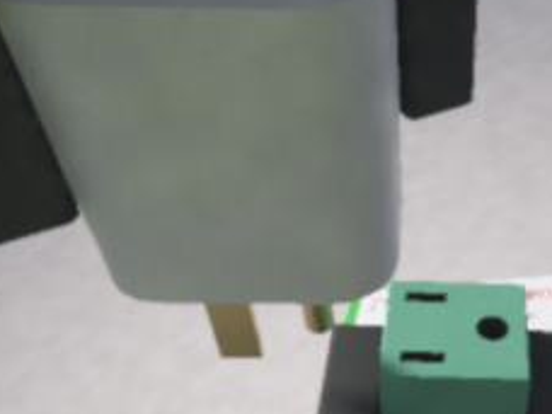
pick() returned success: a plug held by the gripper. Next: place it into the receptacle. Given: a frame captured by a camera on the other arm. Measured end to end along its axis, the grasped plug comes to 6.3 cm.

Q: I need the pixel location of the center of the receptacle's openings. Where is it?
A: [456, 327]
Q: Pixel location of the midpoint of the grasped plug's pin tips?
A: [282, 324]
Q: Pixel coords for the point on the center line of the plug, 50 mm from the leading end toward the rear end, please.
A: [218, 28]
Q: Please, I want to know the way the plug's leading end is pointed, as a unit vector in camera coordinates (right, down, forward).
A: [-0.02, 0.66, 0.75]
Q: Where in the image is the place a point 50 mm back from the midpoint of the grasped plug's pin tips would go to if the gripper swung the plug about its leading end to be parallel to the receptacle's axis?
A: [218, 28]
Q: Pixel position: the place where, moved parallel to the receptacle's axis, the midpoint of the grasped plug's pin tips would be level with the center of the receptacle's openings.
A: [284, 332]
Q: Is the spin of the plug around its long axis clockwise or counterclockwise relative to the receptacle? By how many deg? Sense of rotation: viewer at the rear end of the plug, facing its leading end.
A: Counterclockwise, 2°
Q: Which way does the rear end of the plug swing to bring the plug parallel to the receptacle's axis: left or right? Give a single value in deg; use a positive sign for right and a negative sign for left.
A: 0
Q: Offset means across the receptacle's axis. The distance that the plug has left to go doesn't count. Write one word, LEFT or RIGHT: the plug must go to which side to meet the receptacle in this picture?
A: RIGHT
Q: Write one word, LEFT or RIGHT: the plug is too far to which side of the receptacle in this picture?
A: LEFT
